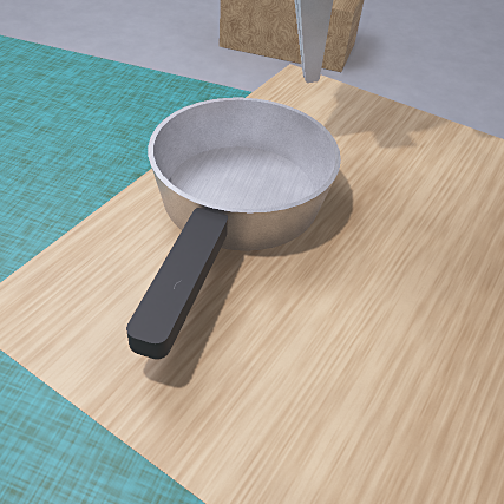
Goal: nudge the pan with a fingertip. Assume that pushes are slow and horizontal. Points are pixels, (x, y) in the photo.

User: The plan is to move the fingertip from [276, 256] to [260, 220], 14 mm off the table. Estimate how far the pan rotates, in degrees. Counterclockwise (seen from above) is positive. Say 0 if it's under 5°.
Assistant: 0
